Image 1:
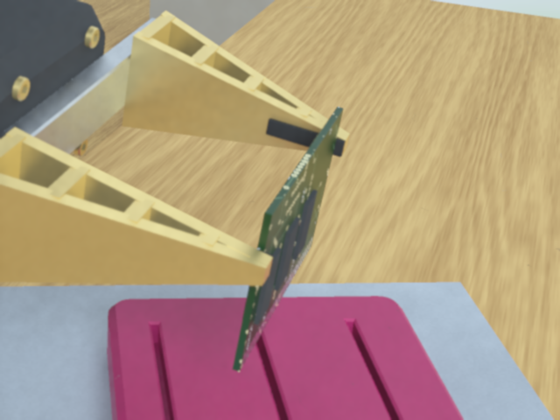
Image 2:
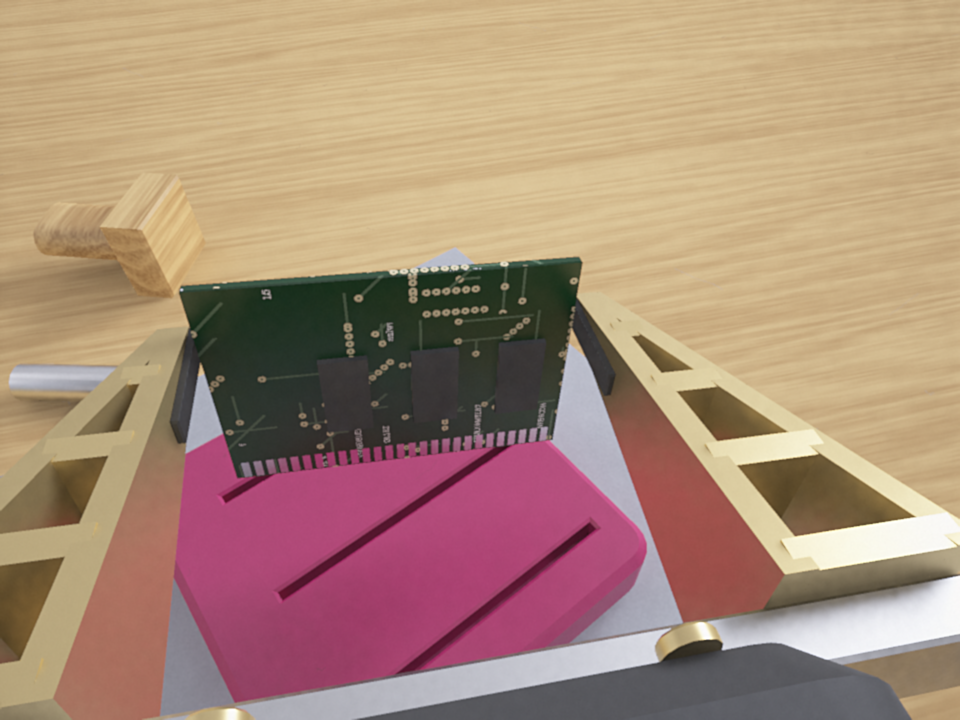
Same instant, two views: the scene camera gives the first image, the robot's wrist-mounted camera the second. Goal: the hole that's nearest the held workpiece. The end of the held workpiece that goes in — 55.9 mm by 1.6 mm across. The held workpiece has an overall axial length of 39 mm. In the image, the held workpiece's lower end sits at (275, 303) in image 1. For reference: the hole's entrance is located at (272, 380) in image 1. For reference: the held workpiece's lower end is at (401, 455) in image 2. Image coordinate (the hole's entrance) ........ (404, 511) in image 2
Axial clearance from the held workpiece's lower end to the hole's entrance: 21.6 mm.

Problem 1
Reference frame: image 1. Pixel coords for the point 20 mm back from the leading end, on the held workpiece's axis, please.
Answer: (291, 230)
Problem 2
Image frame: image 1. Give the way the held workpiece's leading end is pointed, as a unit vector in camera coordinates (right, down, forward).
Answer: [-0.18, 0.84, 0.50]
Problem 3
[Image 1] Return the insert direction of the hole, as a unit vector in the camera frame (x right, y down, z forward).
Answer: [-0.08, 0.91, 0.41]
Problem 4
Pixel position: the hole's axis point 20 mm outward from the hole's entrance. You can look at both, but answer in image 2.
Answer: (393, 457)
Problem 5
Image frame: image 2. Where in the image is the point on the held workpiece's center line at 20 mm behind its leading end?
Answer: (396, 373)
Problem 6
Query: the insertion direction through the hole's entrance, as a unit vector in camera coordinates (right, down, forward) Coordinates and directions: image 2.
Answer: [0.01, 0.65, 0.76]
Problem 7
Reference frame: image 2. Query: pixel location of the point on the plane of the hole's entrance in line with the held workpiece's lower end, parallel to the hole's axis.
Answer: (412, 513)
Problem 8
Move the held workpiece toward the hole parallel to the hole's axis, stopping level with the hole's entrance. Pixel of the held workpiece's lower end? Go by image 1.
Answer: (267, 382)
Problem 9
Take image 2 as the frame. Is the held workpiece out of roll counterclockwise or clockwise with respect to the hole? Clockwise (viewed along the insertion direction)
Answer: Clockwise
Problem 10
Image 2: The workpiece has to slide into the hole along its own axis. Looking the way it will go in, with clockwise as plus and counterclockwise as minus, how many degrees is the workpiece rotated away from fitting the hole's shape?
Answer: +27°
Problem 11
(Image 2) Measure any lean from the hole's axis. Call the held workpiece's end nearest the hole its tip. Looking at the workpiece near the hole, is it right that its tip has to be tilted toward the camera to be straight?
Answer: No
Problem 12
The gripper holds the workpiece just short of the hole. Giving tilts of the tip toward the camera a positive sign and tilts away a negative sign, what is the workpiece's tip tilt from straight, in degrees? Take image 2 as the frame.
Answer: +7°
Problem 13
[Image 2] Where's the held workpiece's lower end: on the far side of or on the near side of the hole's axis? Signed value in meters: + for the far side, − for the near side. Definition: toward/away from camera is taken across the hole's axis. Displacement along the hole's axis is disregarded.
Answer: -0.0010
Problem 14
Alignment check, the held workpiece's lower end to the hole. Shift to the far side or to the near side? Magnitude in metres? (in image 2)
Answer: 0.0010 m to the far side
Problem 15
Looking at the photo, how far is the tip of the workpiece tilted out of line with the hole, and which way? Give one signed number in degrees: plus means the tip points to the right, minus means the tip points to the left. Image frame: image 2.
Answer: -5°
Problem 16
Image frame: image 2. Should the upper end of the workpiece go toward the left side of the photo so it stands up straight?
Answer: Yes
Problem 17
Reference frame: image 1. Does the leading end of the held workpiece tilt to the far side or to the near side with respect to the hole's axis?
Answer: Far side
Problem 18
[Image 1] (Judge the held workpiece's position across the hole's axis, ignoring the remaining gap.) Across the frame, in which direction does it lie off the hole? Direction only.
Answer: left
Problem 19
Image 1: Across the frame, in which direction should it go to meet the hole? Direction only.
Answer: right
